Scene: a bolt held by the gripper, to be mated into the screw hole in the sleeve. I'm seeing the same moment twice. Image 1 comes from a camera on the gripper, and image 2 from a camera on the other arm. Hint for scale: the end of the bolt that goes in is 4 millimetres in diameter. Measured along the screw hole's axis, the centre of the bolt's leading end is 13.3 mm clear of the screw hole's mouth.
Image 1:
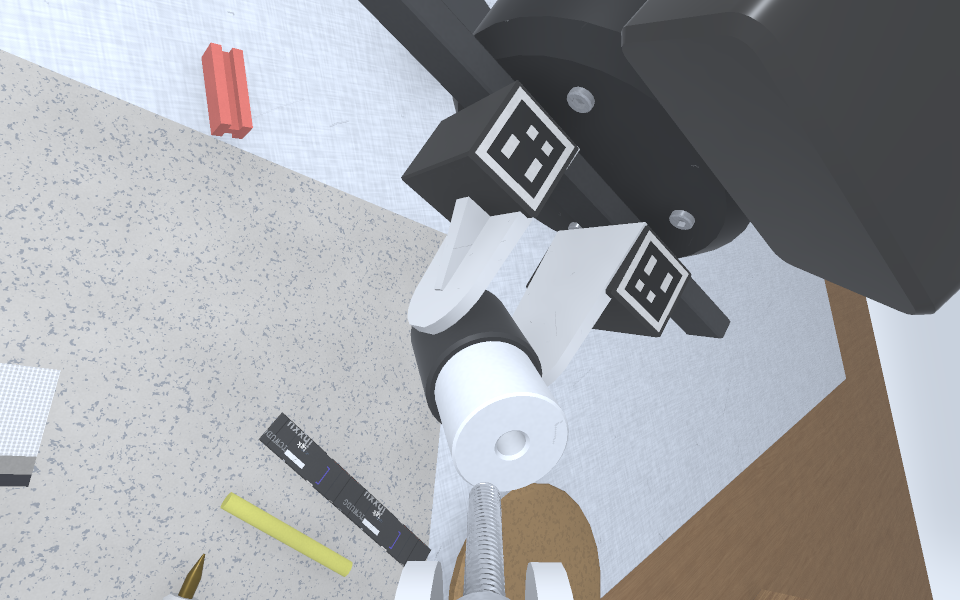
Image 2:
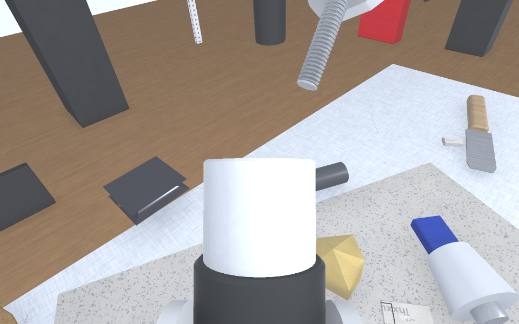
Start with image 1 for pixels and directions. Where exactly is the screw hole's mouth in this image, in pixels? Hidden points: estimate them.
x=512, y=445
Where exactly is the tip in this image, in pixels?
x=484, y=496
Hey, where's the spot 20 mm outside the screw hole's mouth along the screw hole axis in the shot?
x=560, y=552
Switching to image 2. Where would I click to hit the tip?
x=306, y=86
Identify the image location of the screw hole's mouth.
x=259, y=160
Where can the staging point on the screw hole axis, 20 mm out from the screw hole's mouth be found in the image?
x=259, y=43
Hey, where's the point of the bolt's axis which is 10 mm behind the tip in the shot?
x=325, y=33
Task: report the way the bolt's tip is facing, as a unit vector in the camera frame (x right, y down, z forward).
[-0.34, 0.94, -0.01]
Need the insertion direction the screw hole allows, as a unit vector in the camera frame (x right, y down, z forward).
[0.00, 1.00, -0.03]
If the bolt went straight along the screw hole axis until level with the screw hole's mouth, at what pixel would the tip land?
x=306, y=160
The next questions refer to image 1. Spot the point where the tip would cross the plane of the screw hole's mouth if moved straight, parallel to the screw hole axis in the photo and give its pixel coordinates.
x=462, y=430
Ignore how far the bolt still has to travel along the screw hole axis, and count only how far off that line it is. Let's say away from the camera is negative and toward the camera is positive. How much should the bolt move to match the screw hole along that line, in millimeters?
-6.3 mm
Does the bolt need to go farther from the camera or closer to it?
Farther from the camera, by 6.3 mm.
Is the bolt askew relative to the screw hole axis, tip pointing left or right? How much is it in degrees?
8.7 deg right
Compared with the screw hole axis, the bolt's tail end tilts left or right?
left
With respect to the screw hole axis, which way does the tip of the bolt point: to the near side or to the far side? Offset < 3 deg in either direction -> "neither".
far side
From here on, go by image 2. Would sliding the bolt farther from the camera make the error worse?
Yes
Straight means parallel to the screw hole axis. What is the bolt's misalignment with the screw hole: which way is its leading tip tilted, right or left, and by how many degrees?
Left, 20.1 degrees
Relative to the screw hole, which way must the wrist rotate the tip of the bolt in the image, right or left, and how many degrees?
Right, 20.1 degrees
